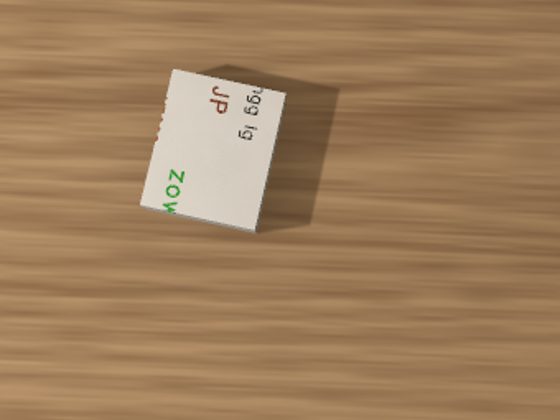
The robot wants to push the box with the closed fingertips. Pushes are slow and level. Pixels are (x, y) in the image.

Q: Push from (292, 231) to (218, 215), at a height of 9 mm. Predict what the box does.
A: It slides, and turns clockwise by about 20° (seen from above).
